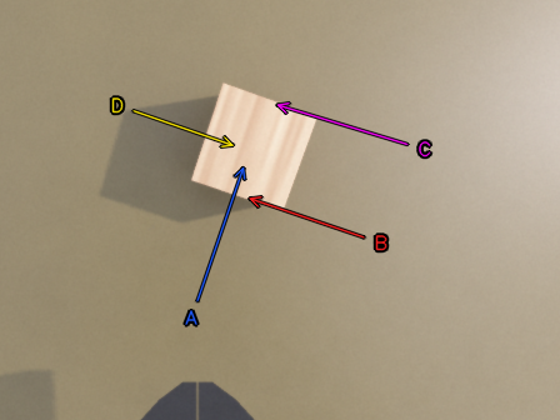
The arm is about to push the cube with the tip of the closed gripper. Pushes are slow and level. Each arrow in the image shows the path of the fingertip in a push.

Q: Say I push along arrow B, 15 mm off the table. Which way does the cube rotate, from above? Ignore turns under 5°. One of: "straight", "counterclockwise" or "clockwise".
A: clockwise
